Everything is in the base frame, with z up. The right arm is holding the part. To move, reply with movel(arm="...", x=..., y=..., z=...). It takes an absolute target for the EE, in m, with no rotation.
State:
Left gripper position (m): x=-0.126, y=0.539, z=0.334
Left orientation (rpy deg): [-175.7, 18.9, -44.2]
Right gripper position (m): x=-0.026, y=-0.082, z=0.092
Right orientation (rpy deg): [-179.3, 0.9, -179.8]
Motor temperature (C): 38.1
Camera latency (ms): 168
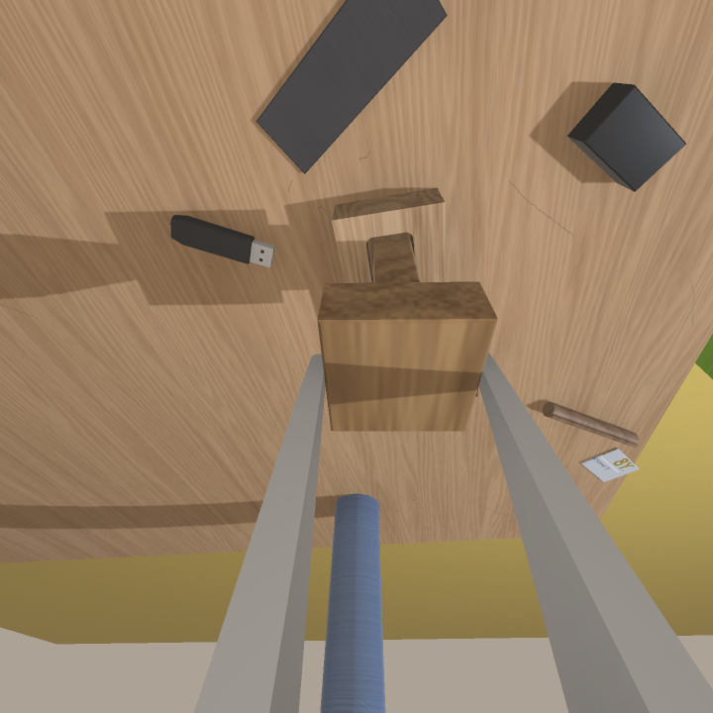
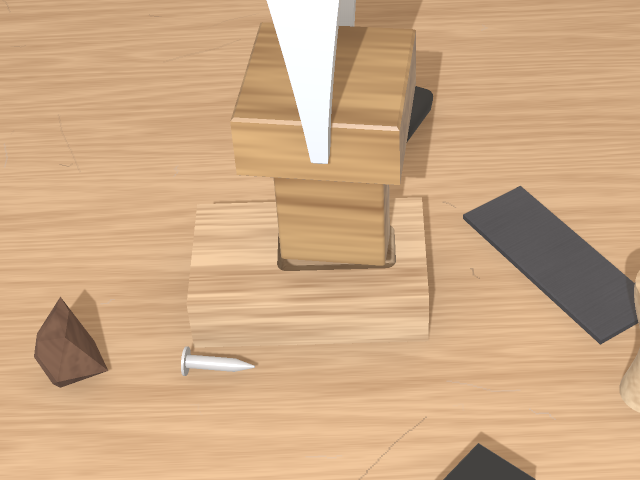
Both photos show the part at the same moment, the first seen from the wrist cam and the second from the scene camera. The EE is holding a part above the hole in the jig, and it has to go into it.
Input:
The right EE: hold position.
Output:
movel(arm="right", x=-0.026, y=-0.082, z=0.092)
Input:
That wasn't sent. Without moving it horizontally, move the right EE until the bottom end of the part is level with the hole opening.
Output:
movel(arm="right", x=-0.026, y=-0.082, z=0.092)
